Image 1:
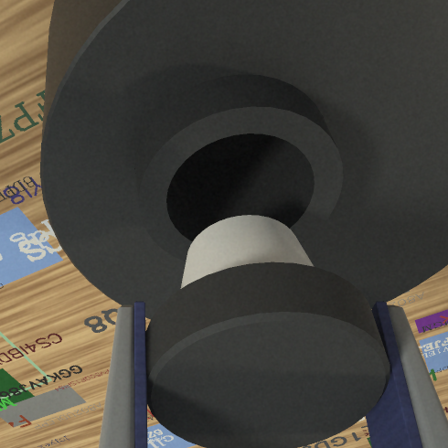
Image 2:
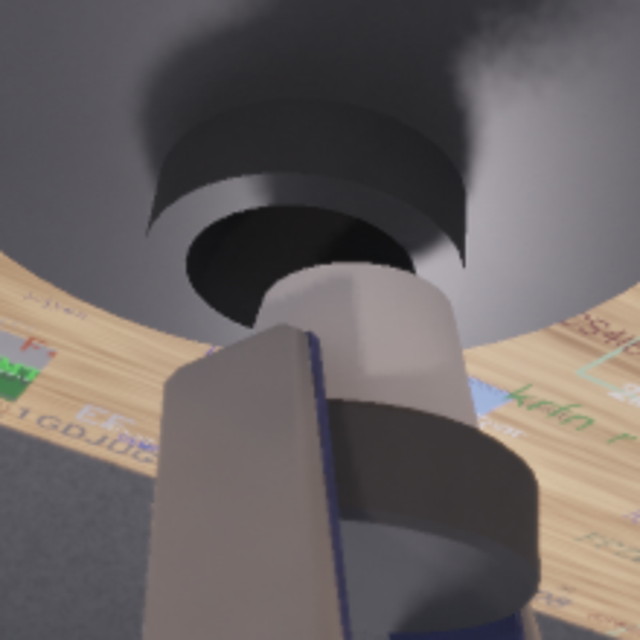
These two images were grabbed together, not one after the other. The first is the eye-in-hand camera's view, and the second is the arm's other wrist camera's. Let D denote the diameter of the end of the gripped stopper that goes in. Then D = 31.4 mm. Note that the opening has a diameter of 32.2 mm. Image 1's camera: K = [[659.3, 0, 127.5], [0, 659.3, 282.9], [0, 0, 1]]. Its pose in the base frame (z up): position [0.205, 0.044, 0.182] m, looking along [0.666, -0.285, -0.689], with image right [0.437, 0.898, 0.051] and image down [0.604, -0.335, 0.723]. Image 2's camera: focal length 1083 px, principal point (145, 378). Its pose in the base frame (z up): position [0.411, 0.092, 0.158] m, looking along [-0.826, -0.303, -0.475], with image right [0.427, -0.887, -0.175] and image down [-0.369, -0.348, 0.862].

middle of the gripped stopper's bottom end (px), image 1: (242, 257)
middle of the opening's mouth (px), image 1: (240, 196)
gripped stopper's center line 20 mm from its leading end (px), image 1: (254, 327)
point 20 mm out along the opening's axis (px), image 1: (257, 260)
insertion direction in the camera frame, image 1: [-0.05, -0.72, 0.69]
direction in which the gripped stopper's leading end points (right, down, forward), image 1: [0.00, -0.72, 0.69]
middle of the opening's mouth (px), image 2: (299, 278)
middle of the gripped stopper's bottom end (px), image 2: (355, 315)
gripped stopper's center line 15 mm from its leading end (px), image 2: (349, 419)
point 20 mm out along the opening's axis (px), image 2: (282, 403)
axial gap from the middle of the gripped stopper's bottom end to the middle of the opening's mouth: 8.9 mm
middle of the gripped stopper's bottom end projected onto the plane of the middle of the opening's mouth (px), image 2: (361, 259)
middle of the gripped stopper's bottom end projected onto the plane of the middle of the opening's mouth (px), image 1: (235, 230)
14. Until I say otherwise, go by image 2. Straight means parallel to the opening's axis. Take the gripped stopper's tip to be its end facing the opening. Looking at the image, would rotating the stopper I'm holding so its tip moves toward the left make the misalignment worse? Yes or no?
Yes
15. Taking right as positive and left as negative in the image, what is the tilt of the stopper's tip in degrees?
-2°
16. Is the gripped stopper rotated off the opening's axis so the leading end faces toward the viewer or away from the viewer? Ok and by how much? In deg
2° toward
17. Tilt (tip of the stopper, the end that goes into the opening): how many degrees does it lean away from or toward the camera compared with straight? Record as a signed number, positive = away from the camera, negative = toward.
-2°
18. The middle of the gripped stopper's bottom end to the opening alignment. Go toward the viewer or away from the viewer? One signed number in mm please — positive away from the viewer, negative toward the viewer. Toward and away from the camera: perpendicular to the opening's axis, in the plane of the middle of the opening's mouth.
+5.7
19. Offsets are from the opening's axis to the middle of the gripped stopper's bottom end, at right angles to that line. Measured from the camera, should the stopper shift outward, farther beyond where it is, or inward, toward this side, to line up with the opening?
Outward
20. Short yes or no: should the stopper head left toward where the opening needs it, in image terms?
Yes
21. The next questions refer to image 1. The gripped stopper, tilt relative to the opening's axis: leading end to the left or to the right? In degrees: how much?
3° right
